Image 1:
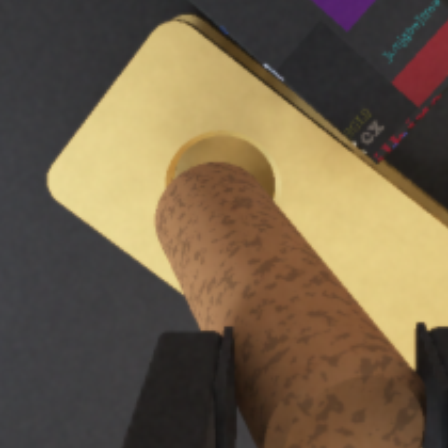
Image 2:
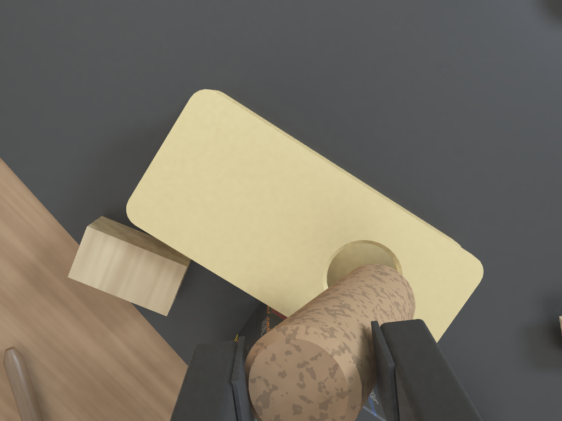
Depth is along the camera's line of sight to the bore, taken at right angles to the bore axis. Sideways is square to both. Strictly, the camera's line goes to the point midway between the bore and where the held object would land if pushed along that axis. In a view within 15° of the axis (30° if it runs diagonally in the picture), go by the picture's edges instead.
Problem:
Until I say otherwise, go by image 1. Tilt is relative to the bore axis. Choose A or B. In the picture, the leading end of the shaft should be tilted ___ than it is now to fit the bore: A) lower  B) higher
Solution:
A
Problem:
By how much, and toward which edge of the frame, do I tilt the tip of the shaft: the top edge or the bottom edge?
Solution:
7° toward the bottom edge
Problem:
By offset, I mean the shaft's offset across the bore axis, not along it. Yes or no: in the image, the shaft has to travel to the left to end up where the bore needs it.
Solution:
No
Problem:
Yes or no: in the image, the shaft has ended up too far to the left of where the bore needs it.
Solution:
Yes
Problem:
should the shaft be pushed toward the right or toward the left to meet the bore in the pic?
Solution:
toward the right
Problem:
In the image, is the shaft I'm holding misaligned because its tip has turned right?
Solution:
No
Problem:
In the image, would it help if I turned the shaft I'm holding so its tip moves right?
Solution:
Yes
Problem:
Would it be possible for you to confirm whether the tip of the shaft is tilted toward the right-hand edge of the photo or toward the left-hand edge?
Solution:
It is tilted toward the left-hand edge.
